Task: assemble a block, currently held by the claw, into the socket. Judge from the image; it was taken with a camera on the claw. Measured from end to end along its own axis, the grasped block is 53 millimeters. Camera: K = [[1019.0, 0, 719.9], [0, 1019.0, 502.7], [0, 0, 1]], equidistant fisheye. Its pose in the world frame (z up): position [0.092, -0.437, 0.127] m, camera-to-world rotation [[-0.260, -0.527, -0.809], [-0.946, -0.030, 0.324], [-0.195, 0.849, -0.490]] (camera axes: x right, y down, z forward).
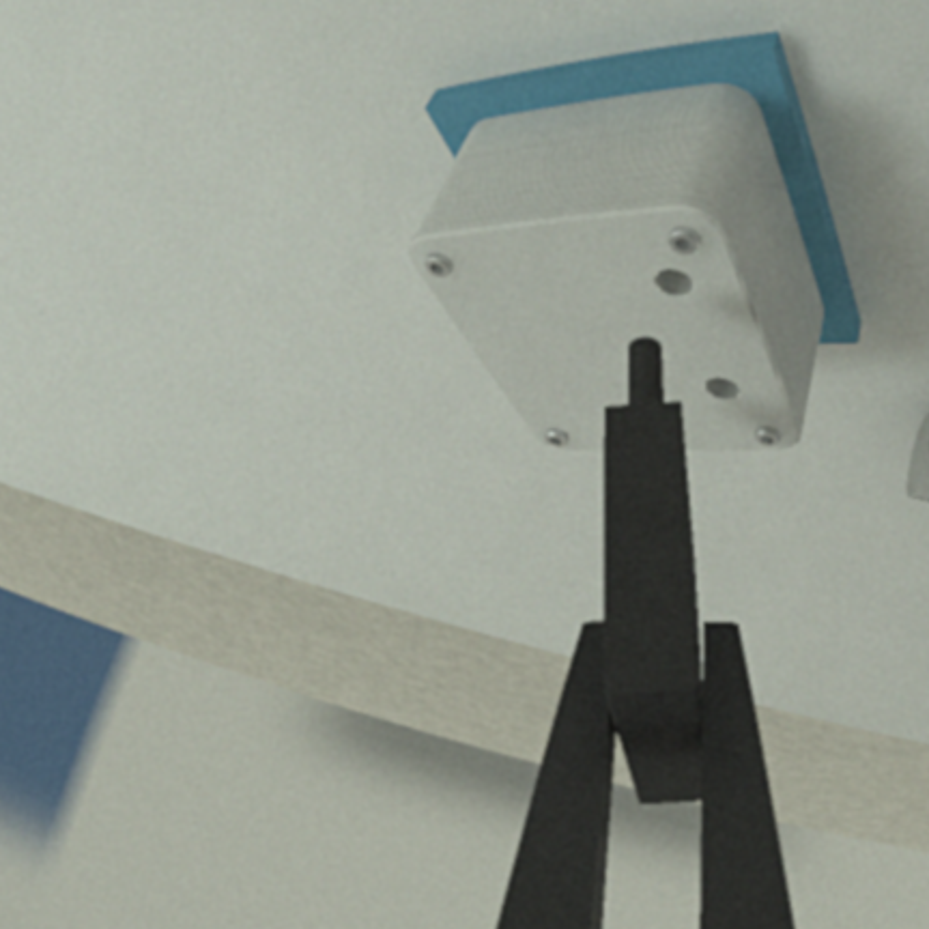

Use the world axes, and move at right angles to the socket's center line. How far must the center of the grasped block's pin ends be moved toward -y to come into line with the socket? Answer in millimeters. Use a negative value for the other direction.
4
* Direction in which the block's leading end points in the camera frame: [-0.06, -0.82, 0.58]
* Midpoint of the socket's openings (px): (699, 339)
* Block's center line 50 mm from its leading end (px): (663, 730)
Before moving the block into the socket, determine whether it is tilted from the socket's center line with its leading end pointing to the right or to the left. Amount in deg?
Left, 13 degrees
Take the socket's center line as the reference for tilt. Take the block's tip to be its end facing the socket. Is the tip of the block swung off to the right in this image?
No.
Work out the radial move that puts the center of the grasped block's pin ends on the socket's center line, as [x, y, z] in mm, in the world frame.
[-0.4, -4.5, 0.0]
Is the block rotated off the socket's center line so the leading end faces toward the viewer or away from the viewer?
Away
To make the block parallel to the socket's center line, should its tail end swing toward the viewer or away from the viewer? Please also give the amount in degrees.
Away, 8 degrees
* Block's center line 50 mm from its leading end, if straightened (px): (559, 734)
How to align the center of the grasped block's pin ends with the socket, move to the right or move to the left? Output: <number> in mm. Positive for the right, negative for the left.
4
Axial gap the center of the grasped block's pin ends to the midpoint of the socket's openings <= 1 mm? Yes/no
No
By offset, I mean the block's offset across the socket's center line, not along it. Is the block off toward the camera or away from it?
away
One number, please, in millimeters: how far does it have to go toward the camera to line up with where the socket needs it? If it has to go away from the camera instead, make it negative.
+2 mm
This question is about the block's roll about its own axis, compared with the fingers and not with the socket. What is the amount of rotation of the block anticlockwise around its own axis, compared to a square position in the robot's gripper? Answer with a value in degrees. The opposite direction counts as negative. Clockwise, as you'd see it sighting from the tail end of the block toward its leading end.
1
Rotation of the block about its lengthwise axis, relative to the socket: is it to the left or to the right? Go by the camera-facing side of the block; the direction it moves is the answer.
Right
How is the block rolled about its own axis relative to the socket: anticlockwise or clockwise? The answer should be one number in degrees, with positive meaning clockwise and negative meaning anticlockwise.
15
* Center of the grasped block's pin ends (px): (651, 404)
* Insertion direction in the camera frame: [0.19, -0.85, 0.49]
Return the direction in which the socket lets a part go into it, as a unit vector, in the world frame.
[0.00, 0.00, -1.00]
